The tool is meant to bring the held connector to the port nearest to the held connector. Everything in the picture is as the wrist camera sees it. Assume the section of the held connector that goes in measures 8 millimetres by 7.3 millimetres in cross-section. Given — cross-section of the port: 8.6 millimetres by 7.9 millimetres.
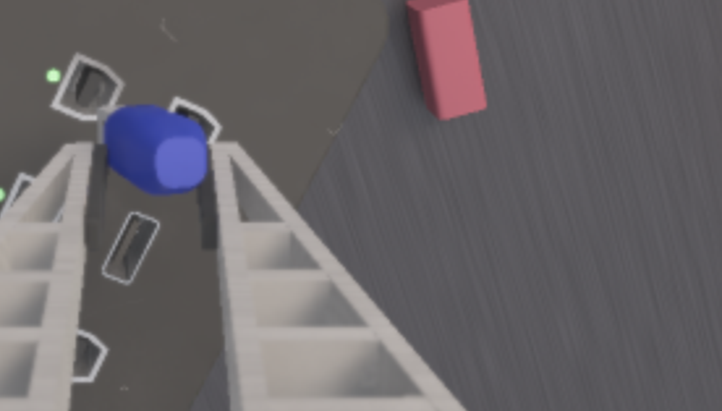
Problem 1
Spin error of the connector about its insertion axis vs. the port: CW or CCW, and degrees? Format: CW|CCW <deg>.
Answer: CCW 26
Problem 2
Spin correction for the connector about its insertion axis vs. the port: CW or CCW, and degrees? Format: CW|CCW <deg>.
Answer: CW 26
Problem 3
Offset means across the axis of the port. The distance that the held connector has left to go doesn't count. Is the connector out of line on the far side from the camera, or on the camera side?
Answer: On the far side from the camera, 2.6 mm.
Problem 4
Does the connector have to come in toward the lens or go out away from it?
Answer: in
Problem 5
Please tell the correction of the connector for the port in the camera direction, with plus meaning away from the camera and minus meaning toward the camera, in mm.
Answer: -2.6 mm
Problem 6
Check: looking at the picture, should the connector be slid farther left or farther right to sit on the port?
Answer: Farther left
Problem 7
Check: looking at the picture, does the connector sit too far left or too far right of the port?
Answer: Too far right
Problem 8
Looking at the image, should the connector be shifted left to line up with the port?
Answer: Yes
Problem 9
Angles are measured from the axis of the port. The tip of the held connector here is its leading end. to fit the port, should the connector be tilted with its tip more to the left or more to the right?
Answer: right
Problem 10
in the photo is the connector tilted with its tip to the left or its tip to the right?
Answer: left
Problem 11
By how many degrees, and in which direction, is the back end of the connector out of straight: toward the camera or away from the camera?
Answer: 10°, toward the camera
